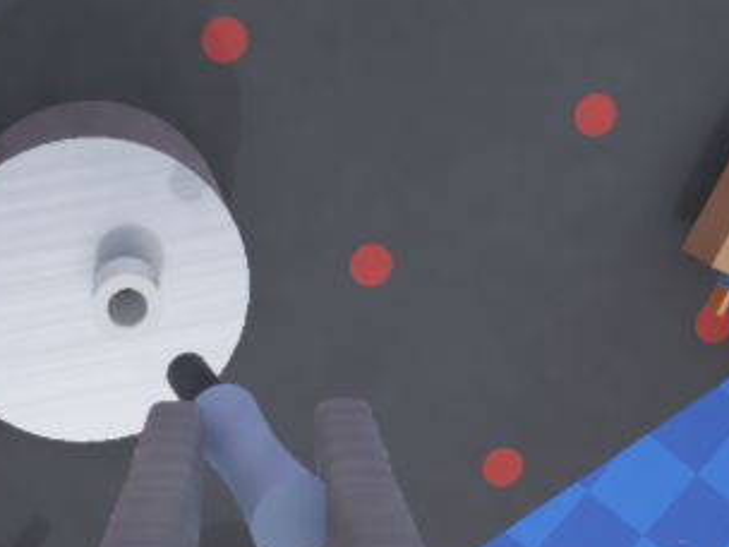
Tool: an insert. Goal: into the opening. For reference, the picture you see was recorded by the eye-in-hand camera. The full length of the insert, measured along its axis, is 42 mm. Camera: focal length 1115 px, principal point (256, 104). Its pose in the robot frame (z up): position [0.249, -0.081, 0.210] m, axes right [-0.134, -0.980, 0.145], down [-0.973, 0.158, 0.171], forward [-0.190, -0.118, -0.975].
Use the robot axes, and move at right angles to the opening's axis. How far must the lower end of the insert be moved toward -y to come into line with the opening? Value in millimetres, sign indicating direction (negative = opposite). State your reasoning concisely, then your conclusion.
Move to the right ≈ -7.1 mm, along [-0.01, -1.00, 0.00]
Move further from the camera ≈ -3.1 mm, along [-1.00, 0.01, 0.00]
y: -7.1 × -1.0 + -3.1 × 0.01 = 7.1 mm
Answer: -7.1

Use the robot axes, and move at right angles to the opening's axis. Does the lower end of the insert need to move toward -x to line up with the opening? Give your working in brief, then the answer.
Move to the right ≈ -7.1 mm, along [-0.01, -1.00, 0.00]
Move further from the camera ≈ -3.1 mm, along [-1.00, 0.01, 0.00]
x: -7.1 × -0.01 + -3.1 × -1.0 = 3.2 mm
Answer: no

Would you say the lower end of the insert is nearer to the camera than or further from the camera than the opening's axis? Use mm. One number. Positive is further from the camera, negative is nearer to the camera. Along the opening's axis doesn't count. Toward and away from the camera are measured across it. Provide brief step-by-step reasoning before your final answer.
Tip at (186, 371), opening at (127, 308)
Gap along the axis ≈ 20.4 mm
Pushed straight in, it lands at (175, 319)
Its miss has a component of 18.8 px further from the camera
Scale that way ≈ 6.06 px/mm
Offset = 18.8 / 6.06 = 3.1 mm
Answer: 3.1

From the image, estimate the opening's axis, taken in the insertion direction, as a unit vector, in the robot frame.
[0.00, 0.00, -1.00]

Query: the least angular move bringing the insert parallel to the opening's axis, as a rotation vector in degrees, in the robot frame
[-11, 0, 0]

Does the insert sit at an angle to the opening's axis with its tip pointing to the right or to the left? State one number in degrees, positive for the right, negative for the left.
-11
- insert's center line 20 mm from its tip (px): (230, 431)
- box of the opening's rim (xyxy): [107, 288, 147, 327]
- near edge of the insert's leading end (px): (183, 351)
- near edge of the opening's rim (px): (124, 289)
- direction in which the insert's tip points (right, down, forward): [-0.33, -0.14, 0.93]
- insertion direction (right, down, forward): [-0.15, -0.17, 0.97]
